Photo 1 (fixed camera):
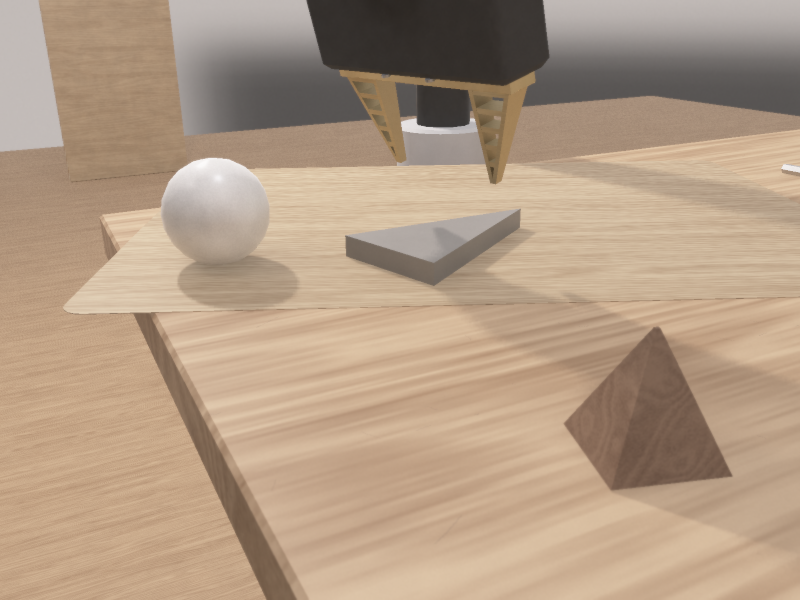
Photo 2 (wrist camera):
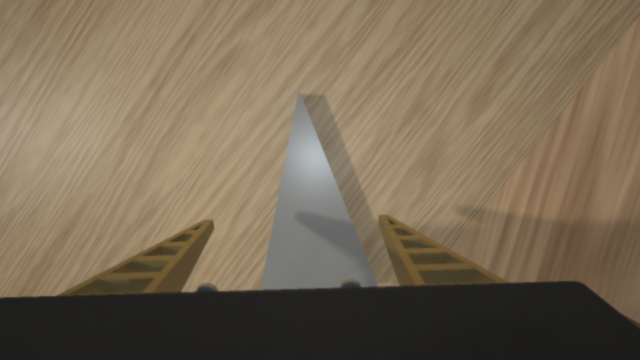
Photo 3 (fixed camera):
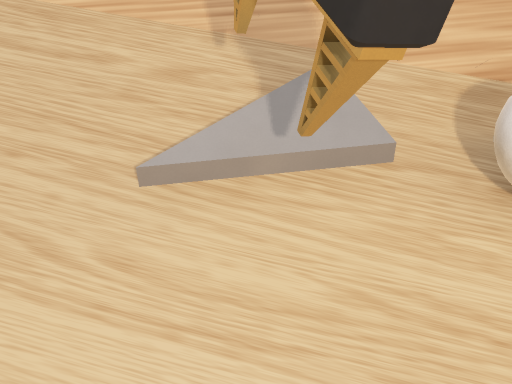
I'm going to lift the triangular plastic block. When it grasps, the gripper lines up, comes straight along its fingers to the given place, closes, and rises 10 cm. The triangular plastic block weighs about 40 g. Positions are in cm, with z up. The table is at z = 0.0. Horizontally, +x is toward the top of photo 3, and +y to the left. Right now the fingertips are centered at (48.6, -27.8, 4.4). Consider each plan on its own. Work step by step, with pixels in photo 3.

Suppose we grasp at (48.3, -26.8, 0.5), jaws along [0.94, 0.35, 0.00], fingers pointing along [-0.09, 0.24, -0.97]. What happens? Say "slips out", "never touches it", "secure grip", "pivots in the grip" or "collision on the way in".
Open fingertips: (223, 105) and (276, 204)
Their height above the table: 0.5 cm
Way in: clear.
The fingers overlap it by 0.8 cm from their tips.
Width at the pads: 3.3 cm
Once gripped, the pads press on it about 20° from head-on.
Weight: about 40 g
Center of mass: (288, 130)
The pads can hold that.
Answer: secure grip

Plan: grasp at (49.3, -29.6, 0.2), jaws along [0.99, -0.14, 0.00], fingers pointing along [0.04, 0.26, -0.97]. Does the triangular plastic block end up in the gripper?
Open fingertips: (299, 195) and (314, 94)
Their height above the table: 0.2 cm
Way in: a finger hits the triangular plastic block at (325, 75).
Answer: No

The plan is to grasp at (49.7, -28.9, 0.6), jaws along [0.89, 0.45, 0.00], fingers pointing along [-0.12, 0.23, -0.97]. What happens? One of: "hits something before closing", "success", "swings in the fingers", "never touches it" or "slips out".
Open fingertips: (257, 87) and (330, 176)
Their height above the table: 0.6 cm
Way in: clear.
The fingers overlap it by 0.7 cm from their tips.
Width at the pads: 4.7 cm
Once gripped, the pads press on it about 20° from head-on.
Weight: about 40 g
Center of mass: (288, 130)
The pads can hold that.
Answer: success

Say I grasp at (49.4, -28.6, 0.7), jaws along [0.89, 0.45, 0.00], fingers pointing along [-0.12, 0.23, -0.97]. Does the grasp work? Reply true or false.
Open fingertips: (251, 89) and (324, 179)
Their height above the table: 0.7 cm
Way in: clear.
The fingers overlap it by 0.6 cm from their tips.
Width at the pads: 4.5 cm
Once gripped, the pads press on it about 20° from head-on.
Weight: about 40 g
Center of mass: (288, 130)
The pads can hold that.
Answer: true

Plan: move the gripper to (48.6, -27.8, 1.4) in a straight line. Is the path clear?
Path of the gripper's tip: (269, 78) to (269, 132)
Height above the table: 4.4 cm to 1.4 cm
Nothing is in the way.
Answer: Yes.

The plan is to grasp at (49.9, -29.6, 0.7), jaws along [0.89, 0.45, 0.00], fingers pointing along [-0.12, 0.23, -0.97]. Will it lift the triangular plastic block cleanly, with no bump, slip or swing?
Open fingertips: (272, 83) and (346, 172)
Their height above the table: 0.7 cm
Way in: clear.
The fingers overlap it by 0.5 cm from their tips.
Width at the pads: 5.1 cm
Once gripped, the pads press on it about 20° from head-on.
Weight: about 40 g
Center of mass: (288, 130)
The pads can hold that.
Answer: Yes
